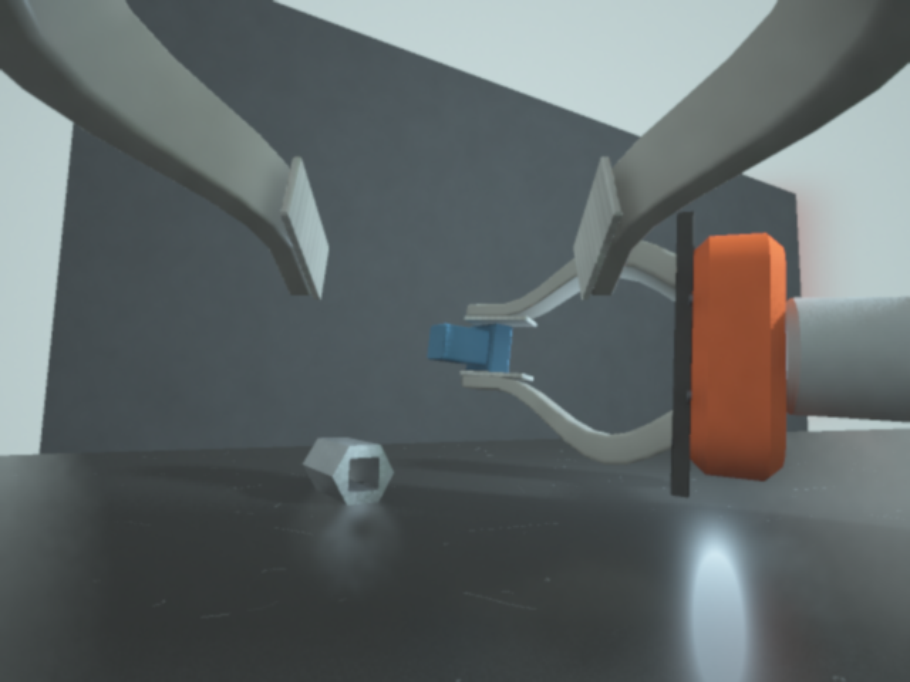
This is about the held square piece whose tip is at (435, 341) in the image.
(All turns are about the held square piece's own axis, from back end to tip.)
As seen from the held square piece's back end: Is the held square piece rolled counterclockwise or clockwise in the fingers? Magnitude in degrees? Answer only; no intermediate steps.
3 deg counterclockwise
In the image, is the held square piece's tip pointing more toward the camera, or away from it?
toward
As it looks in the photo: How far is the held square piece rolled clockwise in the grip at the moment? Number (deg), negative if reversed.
3
